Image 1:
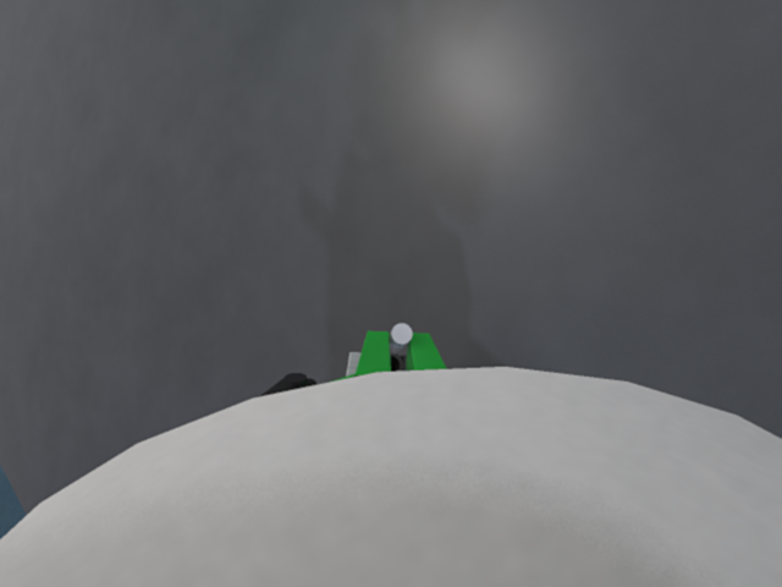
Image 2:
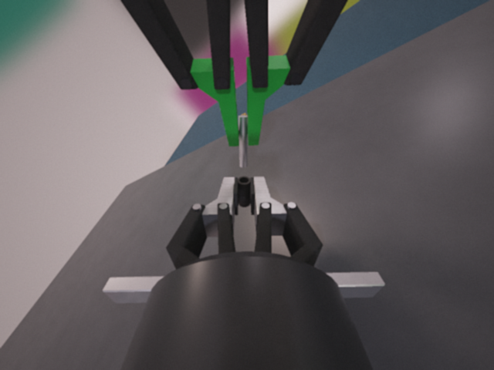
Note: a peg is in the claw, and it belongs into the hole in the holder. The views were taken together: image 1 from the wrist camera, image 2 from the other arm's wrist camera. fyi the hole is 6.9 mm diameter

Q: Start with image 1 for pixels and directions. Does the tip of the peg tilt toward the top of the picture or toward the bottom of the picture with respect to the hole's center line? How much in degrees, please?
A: 8 deg down
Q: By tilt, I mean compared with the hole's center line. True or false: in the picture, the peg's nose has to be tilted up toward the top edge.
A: True
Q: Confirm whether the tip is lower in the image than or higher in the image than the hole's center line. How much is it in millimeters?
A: 7.1 mm higher
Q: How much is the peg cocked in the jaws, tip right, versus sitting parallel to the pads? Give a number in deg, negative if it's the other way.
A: -2
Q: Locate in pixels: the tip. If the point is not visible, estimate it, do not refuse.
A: (392, 346)
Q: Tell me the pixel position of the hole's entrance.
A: (390, 365)
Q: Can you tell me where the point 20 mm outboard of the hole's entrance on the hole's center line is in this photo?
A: (394, 370)
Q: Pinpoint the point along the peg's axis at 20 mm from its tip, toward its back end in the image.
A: (397, 339)
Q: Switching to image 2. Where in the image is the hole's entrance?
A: (244, 180)
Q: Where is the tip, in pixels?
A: (243, 165)
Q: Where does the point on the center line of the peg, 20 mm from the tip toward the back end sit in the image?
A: (243, 138)
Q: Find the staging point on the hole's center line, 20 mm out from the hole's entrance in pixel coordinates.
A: (243, 155)
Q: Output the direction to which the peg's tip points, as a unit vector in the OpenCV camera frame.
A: [0.00, 0.85, 0.53]
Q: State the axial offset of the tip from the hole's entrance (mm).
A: 7.6
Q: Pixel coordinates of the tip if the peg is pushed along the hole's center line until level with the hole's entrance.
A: (243, 174)
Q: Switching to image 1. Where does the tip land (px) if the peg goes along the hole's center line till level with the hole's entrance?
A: (390, 345)
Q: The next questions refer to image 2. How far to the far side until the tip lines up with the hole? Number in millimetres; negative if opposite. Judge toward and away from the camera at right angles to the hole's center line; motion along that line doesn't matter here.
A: -7.1
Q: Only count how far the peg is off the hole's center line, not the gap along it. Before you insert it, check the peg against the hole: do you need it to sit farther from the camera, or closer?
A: Closer
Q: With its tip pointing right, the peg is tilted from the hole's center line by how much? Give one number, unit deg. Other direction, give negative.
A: 0
